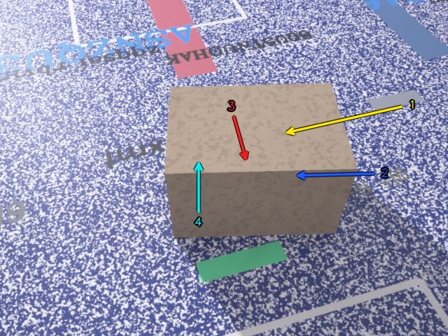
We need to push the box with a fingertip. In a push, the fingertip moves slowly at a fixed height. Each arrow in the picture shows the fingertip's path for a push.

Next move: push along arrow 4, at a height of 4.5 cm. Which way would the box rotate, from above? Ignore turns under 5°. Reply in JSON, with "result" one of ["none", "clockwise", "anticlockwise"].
{"result": "clockwise"}
